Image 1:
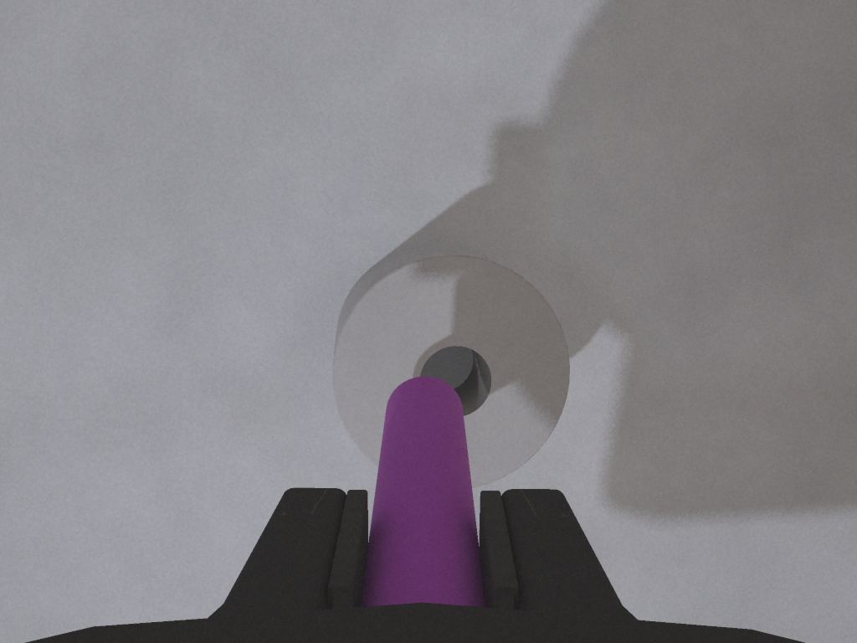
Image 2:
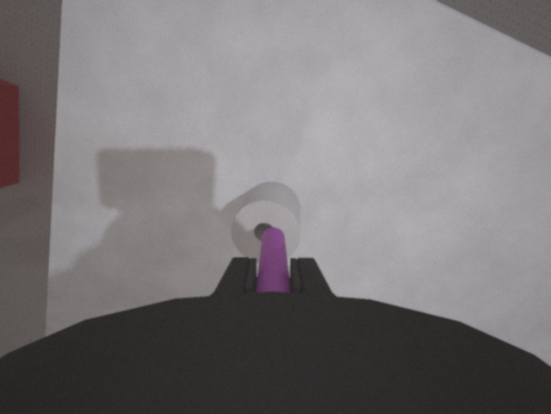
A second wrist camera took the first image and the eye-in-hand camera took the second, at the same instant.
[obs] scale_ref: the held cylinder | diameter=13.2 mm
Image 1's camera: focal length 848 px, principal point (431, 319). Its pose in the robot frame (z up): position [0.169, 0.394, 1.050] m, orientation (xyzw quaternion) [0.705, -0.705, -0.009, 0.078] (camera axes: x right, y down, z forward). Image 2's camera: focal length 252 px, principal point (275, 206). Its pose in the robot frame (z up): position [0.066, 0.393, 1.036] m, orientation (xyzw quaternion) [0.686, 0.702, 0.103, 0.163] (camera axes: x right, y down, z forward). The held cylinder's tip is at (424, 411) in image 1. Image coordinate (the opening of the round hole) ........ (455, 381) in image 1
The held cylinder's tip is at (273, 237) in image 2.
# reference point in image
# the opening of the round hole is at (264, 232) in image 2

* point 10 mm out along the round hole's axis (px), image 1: (462, 393)
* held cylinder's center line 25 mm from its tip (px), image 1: (424, 473)
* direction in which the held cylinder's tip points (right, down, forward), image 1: [-0.01, -0.25, 0.97]
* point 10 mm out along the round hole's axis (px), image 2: (262, 240)
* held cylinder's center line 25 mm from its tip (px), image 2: (273, 256)
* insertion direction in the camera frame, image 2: [0.09, -0.37, 0.93]
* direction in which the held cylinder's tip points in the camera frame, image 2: [-0.01, -0.25, 0.97]
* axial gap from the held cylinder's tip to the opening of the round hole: 0.0111 m
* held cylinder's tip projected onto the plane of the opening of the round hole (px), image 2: (275, 228)
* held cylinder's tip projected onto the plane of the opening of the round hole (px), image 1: (419, 397)

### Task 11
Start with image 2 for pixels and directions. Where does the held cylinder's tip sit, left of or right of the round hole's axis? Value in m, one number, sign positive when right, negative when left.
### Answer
0.0060

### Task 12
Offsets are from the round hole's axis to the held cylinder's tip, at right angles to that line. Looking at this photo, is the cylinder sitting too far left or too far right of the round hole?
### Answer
It's sitting too far right.

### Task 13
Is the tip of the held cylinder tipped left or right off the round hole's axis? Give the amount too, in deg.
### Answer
4° left

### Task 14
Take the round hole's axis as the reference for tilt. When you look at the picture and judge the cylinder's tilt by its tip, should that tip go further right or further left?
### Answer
The tip should go further right.

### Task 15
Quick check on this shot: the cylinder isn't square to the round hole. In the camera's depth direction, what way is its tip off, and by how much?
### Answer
Away from the camera, 8°

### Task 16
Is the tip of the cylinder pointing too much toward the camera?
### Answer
No

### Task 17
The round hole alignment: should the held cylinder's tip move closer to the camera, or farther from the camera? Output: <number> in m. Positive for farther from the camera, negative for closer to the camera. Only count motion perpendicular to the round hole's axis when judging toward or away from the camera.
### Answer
0.0042

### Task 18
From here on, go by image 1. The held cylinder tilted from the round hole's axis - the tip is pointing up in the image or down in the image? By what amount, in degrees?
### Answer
7° up

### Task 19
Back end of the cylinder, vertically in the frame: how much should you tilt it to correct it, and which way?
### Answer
7°, up
